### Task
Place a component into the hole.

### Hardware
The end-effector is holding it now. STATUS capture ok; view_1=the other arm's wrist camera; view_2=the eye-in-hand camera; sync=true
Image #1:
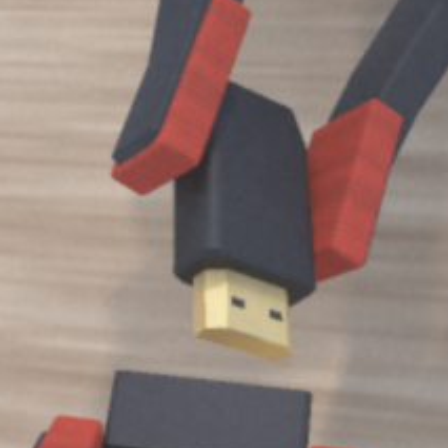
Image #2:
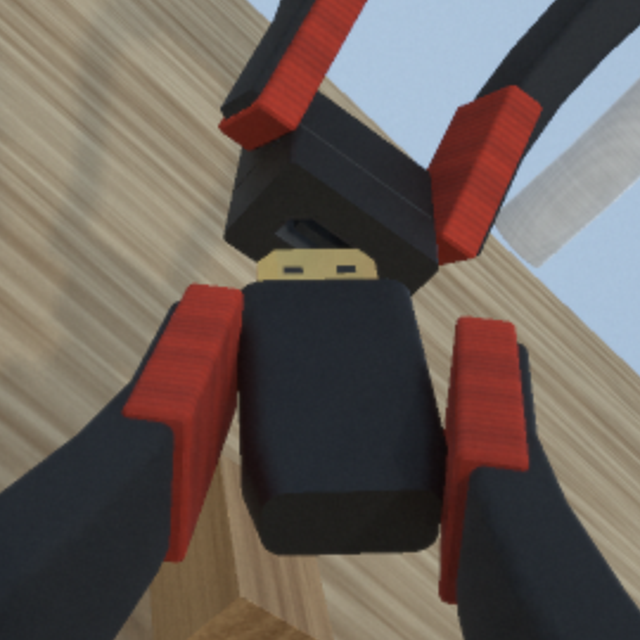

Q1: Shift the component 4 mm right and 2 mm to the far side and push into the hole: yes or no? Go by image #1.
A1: No. That move goes the wrong way. Tilt the component's back end 7° right and 2° to the far side, pivoting on its tip. Roll it 36° clockwise, as seen from its back end. Move the component 4 mm left and 2 mm to the far side. Then slide it straight in.
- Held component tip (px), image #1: [247, 344]
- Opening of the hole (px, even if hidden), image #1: [212, 405]
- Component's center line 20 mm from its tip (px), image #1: [243, 215]
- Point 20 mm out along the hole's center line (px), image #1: [229, 274]
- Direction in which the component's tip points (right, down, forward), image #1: [-0.02, 0.87, -0.49]
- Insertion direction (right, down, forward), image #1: [-0.15, 0.85, -0.51]
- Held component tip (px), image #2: [315, 263]
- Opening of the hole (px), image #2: [330, 252]
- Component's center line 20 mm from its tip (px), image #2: [331, 378]
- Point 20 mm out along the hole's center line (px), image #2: [325, 352]
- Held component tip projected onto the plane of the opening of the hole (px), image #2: [318, 226]
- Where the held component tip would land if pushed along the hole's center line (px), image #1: [241, 402]
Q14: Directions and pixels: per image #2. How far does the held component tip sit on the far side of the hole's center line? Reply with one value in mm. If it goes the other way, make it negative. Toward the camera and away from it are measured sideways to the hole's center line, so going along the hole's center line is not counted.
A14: -4
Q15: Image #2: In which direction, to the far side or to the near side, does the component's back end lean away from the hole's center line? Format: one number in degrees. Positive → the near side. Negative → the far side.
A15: -2
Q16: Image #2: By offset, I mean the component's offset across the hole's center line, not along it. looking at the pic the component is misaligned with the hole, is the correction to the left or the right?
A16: to the right
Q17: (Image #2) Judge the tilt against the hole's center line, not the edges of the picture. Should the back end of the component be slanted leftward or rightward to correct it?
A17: It should be slanted leftward.
